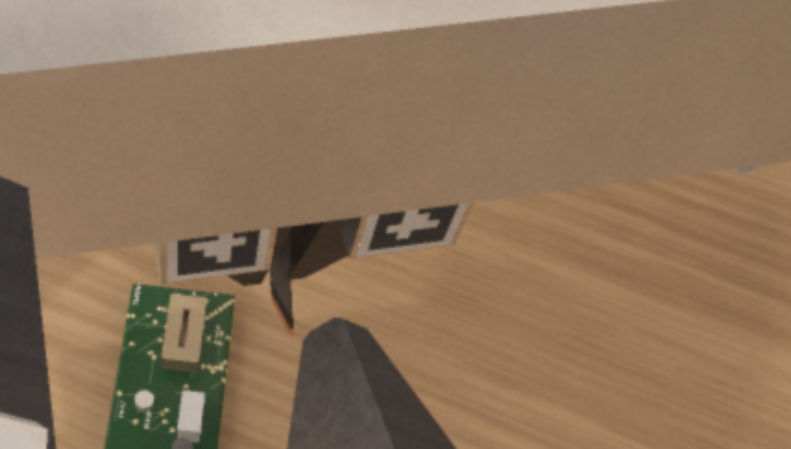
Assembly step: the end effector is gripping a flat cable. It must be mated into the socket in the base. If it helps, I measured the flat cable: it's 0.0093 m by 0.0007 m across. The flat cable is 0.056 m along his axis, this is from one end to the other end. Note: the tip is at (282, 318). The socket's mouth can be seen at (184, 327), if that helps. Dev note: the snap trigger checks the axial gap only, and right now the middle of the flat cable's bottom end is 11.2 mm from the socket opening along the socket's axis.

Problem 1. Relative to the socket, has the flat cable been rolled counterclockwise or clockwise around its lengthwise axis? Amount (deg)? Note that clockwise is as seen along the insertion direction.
Counterclockwise, 31°
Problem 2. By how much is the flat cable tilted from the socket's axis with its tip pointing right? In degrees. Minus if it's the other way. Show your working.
Tip at (282, 318)
20 mm back along its center line: (279, 276)
If it were straight, that would be at (293, 267)
The difference has a component of 13.0 px left
At about 5.17 px/mm, that's 13.0 / 5.17 = 2.5 mm
Its top leans asin(2.5 / 20) = 7° that way, so its tip points right
So: 7
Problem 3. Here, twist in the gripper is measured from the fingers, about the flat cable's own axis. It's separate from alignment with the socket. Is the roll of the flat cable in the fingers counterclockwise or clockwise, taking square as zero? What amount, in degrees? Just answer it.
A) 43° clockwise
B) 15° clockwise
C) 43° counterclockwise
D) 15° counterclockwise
D
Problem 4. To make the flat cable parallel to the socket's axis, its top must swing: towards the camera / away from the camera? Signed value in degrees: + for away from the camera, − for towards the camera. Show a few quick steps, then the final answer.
If it were straight, the flat cable would be seen about 31° from end-on
It's seen about 24° from end-on
Its top leans 31 - 24 = 7° towards the camera, so its tip points away from the camera
So: 7
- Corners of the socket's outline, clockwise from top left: (184, 308), (189, 309), (184, 346), (179, 346)
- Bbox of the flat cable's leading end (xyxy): [271, 300, 294, 337]
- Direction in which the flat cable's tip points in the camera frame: [0.12, 0.37, 0.92]
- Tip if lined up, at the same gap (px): (185, 301)
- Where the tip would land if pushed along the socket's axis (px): (277, 343)
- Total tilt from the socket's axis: 10°
